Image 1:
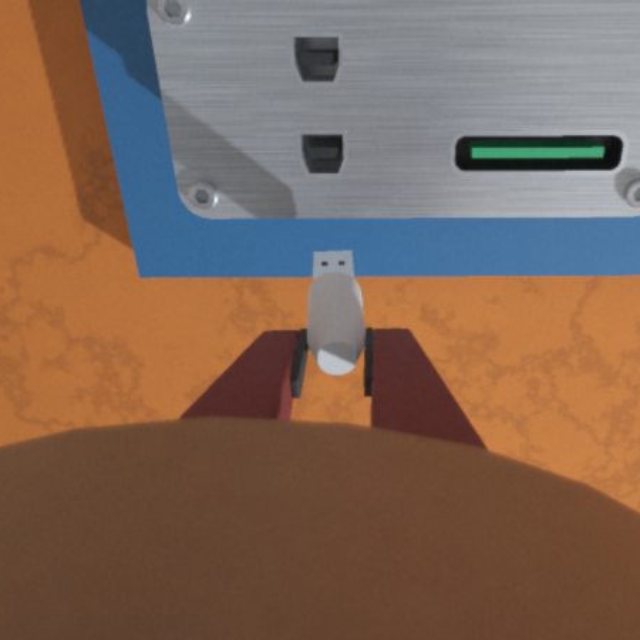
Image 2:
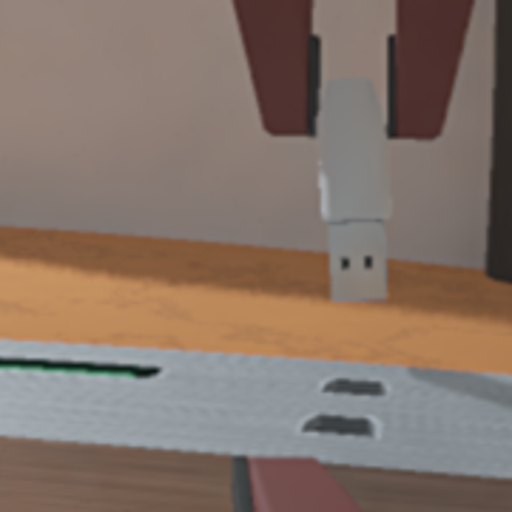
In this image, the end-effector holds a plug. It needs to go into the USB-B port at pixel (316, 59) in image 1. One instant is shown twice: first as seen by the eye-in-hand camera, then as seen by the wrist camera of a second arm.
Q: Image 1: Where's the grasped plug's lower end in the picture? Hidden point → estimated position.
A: (333, 265)
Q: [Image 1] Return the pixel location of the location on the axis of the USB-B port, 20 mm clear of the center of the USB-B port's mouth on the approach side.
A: (303, 69)
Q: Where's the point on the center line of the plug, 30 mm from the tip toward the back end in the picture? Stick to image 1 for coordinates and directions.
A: (336, 347)
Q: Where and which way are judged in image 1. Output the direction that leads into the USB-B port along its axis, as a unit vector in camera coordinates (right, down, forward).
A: [-0.01, -0.48, 0.88]
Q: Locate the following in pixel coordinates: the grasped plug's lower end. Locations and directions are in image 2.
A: (361, 299)
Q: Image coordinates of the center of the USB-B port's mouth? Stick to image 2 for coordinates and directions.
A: (340, 425)
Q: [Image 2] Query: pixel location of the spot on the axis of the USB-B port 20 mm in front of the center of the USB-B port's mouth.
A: (347, 263)
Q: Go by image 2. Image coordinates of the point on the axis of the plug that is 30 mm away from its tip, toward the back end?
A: (350, 102)
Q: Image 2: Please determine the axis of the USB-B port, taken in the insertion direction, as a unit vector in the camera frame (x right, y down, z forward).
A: [-0.01, 0.94, 0.34]
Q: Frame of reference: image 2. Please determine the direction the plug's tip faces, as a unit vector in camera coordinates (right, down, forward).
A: [0.06, 0.98, 0.21]
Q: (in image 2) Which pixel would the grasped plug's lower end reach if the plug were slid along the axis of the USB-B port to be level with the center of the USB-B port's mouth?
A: (358, 350)
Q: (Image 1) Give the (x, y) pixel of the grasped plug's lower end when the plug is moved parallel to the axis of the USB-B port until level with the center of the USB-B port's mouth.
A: (336, 252)
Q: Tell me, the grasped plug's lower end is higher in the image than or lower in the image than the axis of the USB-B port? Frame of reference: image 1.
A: Lower
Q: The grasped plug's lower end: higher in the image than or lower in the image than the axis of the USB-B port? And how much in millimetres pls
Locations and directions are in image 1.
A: Lower, 39.7 mm
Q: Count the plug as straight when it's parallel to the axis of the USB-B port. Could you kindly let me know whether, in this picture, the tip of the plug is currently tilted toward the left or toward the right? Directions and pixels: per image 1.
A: The tip is tilted toward the left.
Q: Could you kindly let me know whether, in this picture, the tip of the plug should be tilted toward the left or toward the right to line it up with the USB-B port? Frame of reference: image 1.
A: The tip should be tilted toward the right.
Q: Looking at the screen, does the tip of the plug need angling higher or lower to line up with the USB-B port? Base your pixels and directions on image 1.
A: Lower
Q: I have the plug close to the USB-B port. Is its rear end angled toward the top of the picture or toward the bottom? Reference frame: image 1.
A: Bottom
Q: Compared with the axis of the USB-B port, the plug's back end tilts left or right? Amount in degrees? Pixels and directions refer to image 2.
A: Left, 5.2 degrees
